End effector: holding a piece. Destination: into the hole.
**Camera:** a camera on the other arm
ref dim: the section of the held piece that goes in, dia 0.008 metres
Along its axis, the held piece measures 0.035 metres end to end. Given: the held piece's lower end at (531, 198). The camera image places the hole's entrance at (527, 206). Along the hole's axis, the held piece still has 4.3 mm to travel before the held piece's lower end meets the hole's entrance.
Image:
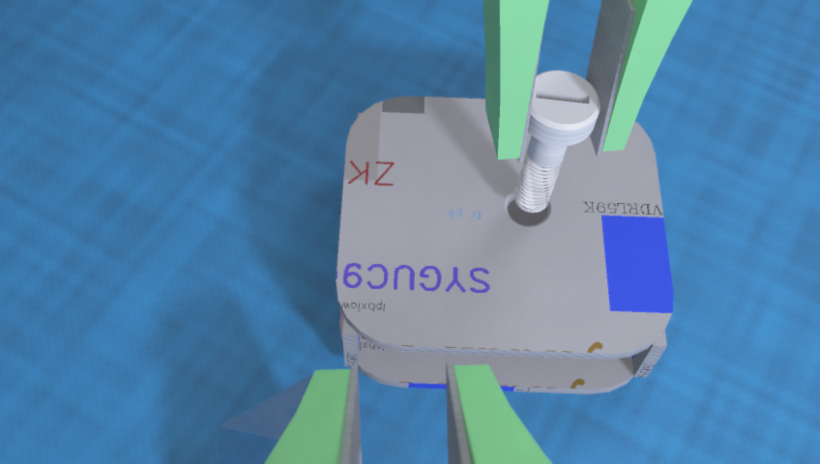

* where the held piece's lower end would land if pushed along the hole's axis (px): (528, 208)
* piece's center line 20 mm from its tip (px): (548, 144)
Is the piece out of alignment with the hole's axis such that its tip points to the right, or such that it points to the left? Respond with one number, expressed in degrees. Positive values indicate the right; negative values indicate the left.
-2
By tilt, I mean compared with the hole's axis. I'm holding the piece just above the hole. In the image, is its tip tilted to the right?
No
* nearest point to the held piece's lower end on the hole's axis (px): (530, 196)
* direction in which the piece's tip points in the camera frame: [-0.07, 0.54, 0.84]
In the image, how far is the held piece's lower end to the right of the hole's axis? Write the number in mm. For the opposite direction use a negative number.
0
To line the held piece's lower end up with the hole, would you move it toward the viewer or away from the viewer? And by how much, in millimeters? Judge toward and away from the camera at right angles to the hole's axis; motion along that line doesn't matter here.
0 mm
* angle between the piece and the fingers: 7°
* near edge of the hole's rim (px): (523, 223)
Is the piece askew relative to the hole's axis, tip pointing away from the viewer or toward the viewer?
toward
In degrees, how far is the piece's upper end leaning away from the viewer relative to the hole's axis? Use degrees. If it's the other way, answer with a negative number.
2
